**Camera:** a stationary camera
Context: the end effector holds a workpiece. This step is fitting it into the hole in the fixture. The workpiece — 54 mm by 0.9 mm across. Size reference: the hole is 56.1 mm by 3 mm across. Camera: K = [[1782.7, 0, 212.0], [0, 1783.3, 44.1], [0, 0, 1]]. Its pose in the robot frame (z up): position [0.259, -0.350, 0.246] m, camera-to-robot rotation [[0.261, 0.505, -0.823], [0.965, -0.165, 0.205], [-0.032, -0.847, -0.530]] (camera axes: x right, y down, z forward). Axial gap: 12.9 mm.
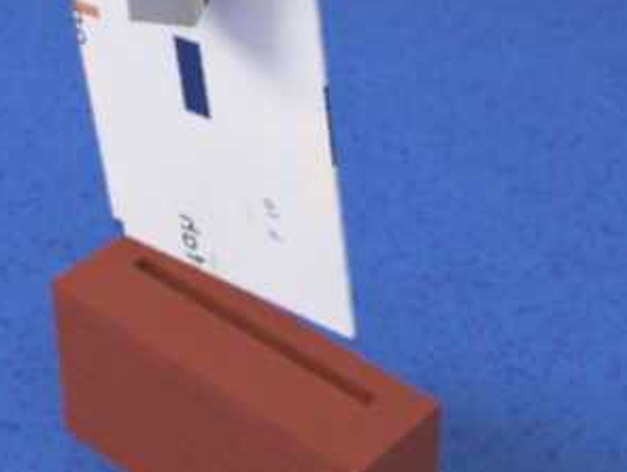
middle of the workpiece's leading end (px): [229, 280]
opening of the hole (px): [249, 327]
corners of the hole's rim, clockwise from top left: [132, 264], [143, 256], [378, 396], [367, 406]
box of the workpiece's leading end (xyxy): [122, 230, 348, 336]
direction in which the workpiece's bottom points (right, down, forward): [0.13, 0.85, 0.51]
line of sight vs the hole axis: 49 degrees
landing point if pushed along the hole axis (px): [231, 338]
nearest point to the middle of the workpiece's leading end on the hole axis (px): [247, 270]
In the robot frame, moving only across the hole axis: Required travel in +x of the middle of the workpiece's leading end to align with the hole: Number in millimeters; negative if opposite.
-1.8
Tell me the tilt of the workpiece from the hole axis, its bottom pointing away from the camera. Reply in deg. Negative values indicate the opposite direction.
-1
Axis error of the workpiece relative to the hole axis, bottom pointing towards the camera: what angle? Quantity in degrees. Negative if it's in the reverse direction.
1
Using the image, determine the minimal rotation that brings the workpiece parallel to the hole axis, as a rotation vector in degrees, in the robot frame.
[-5, 3, 0]
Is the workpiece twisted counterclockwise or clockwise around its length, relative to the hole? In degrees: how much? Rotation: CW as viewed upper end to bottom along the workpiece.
2 degrees counterclockwise
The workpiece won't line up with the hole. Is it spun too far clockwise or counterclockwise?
It's spun 2° too far counterclockwise.
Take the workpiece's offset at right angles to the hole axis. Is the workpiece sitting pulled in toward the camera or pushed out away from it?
Pulled in toward the camera, 2.7 mm.
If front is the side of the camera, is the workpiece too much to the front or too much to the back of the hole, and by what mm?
Too much to the front, 2.7 mm.
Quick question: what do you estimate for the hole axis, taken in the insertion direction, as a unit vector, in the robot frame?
[0.00, 0.00, -1.00]
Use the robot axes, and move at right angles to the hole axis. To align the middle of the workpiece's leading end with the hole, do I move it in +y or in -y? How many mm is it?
3.7 mm +y
